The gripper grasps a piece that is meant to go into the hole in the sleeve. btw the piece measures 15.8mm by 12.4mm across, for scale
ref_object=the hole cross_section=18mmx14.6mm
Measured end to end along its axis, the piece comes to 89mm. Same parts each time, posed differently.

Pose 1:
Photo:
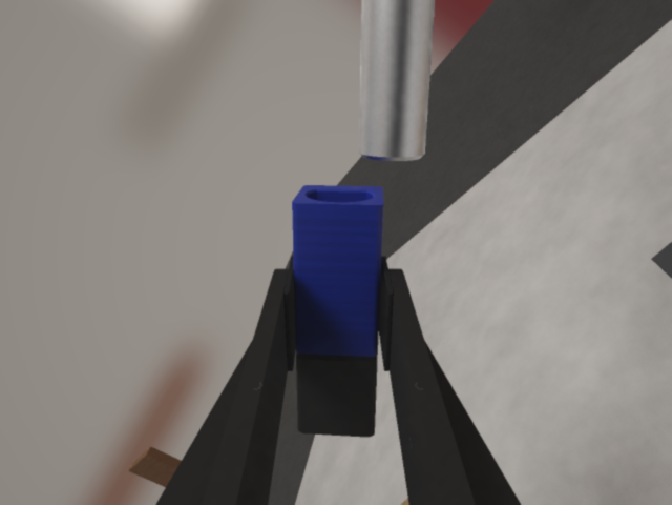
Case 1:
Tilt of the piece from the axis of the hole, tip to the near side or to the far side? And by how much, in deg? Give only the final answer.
0°

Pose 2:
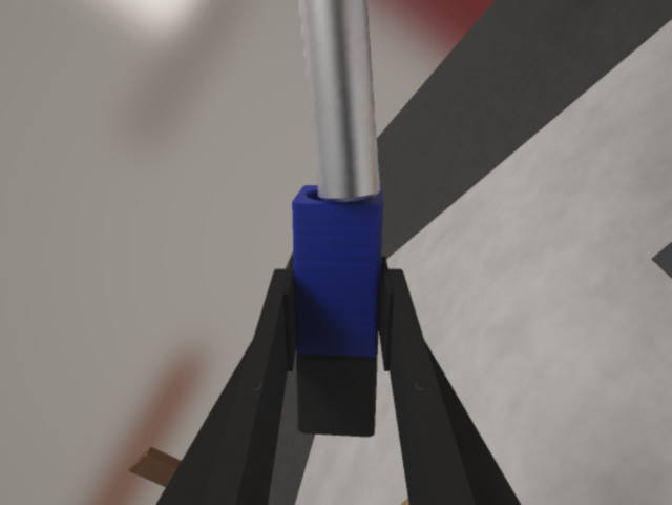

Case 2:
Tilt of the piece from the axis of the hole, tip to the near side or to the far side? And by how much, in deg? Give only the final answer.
4° to the near side

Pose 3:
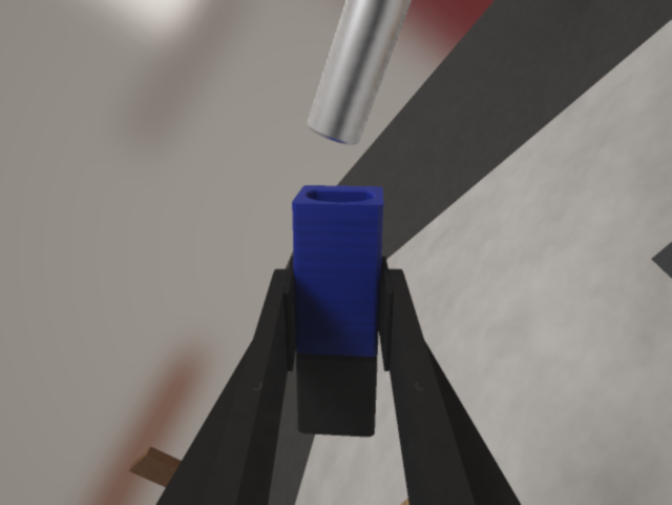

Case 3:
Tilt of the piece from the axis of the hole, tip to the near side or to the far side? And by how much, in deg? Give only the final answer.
4° to the far side

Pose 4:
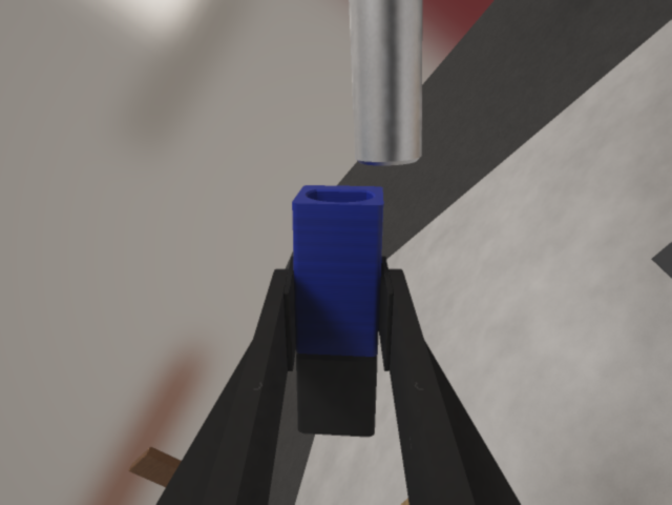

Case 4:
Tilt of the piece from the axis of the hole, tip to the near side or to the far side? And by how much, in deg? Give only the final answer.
0°

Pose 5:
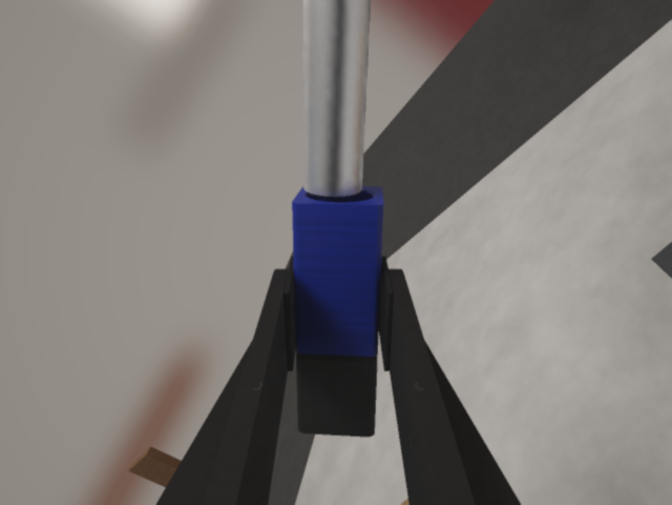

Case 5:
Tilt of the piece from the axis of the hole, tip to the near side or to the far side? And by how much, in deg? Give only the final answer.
4° to the far side
